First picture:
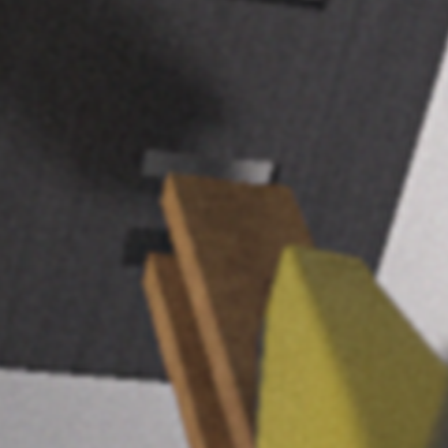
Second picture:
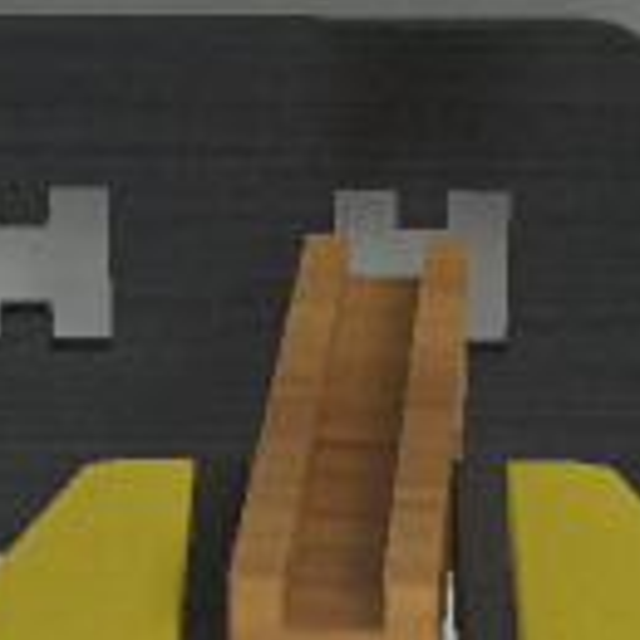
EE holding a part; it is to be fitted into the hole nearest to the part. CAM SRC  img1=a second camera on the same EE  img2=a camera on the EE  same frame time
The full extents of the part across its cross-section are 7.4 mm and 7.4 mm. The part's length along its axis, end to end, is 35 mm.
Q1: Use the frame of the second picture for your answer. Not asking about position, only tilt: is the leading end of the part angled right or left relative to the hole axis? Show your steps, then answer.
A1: Leading end at (386,309)
30 mm back along its center line: (341,610)
If it were straight, that would be at (394,610)
The difference has a component of 52.1 px left
At about 26.82 px/mm, that's 52.1 / 26.82 = 1.9 mm
Its rear end leans asin(1.9 / 30) = 4° that way, so its leading end points right
So: Right
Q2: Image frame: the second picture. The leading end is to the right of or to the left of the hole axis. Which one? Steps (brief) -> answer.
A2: Leading end at (386,309), hole at (421,273)
Gap along the axis ≈ 4.5 mm
Pushed straight in, it lands at (385,274)
Its miss has a component of 35.4 px left
Scale that way ≈ 20.75 px/mm
Offset = 35.4 / 20.75 = 1.7 mm
So: Left
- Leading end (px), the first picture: (216,232)
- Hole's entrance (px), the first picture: (200,215)
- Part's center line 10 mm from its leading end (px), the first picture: (246,322)
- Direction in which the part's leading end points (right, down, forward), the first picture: [-0.18, -0.44, 0.88]
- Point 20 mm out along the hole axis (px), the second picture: (430,446)
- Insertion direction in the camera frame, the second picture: [0.01, -0.30, 0.95]
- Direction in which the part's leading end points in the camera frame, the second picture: [0.07, -0.30, 0.95]
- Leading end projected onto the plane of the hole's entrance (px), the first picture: (205,192)
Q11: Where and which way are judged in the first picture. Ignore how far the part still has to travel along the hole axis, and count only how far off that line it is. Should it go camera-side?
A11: No.
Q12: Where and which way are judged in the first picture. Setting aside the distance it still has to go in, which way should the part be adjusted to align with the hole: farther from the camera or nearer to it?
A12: Farther
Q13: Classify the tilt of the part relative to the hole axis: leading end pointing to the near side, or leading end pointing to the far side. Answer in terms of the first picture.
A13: Far side
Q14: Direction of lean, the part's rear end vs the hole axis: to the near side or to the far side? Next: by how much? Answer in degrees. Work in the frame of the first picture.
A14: 3 degrees to the near side
